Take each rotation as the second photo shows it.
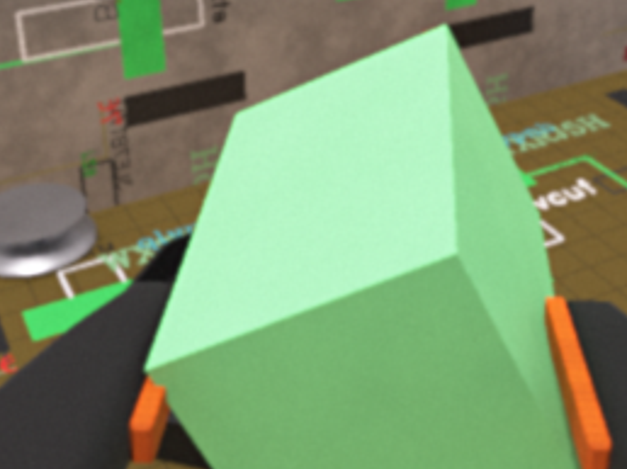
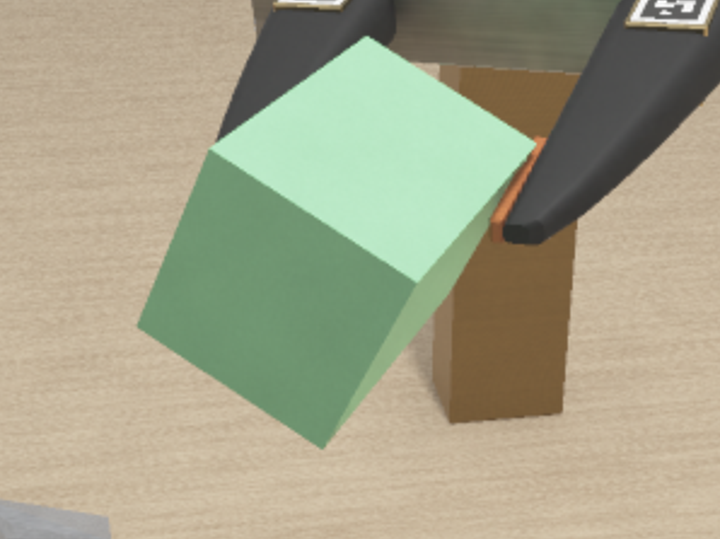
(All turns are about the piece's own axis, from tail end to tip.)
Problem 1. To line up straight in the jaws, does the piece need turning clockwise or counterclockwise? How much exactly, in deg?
Counterclockwise, 28 degrees

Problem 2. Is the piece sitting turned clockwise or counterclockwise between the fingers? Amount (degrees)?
Clockwise, 28 degrees
